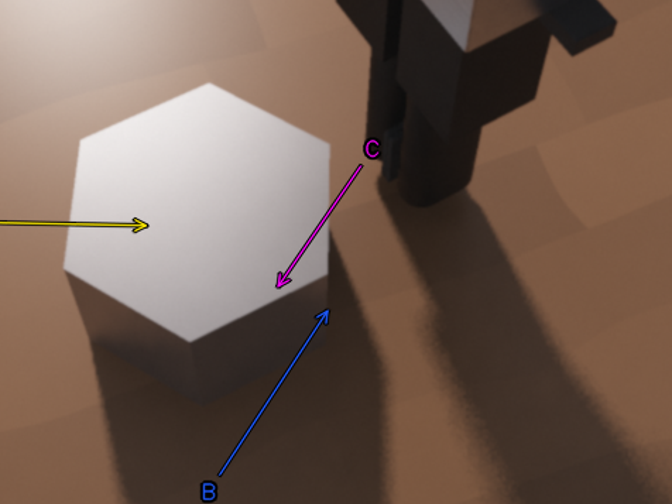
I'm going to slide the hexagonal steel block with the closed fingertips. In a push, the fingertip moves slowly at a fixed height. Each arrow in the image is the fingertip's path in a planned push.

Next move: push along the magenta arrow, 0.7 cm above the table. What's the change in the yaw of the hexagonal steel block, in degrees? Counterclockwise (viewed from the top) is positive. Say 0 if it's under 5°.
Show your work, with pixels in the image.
The push goes from [360, 165] to [278, 286].
In the image, it goes mostly down.
The center of mass is at [205, 244]. Projected to the push's height, it's at [209, 269].
The push's line passes right of the center of mass.
Pushing down, right of the center of mass, turns it clockwise.
Answer: -32
